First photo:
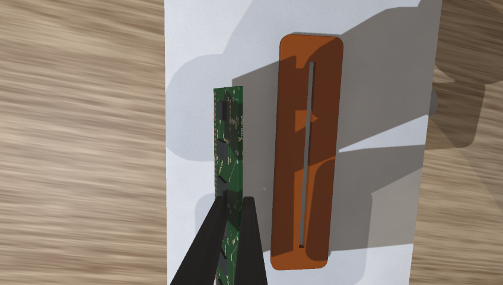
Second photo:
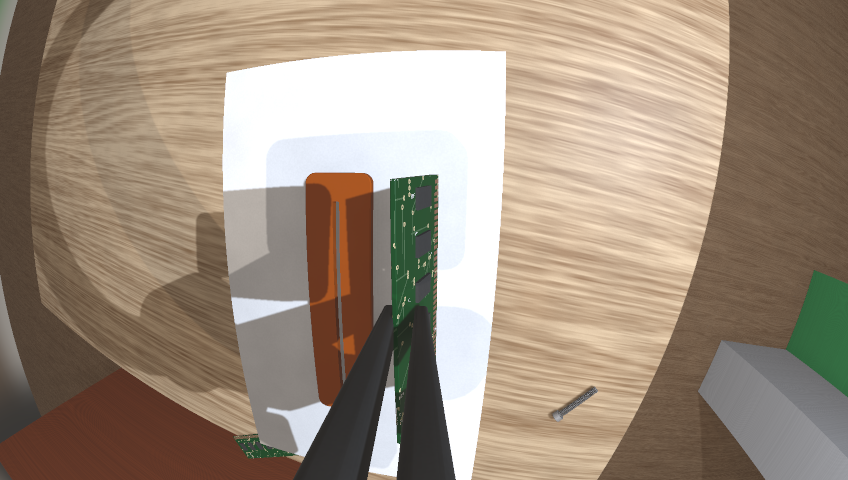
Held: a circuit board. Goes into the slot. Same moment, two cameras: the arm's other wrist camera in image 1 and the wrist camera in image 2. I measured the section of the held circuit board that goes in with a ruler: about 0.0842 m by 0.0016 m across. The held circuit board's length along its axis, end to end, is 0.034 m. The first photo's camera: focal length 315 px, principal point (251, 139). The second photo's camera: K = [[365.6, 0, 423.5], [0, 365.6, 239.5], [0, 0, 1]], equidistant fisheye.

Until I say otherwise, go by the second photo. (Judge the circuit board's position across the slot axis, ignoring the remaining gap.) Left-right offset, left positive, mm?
-40.9 mm
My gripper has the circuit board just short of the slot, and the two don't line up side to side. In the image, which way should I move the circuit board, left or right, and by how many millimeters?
Left, 40.9 mm
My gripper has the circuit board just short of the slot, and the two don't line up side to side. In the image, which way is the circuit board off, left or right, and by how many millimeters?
Right, 40.9 mm
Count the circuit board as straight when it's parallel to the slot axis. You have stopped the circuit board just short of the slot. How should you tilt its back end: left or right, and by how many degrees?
Right, 11°
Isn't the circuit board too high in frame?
Yes
